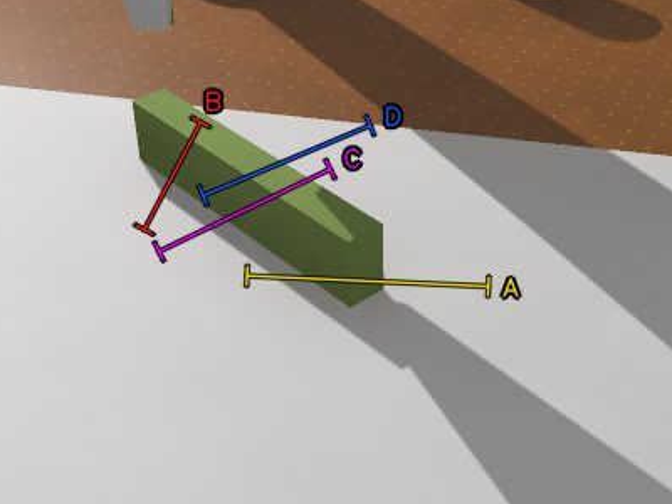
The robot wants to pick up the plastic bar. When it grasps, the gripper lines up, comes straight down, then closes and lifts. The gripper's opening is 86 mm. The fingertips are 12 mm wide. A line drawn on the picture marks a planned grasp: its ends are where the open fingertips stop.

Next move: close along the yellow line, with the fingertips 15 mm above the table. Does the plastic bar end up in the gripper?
No
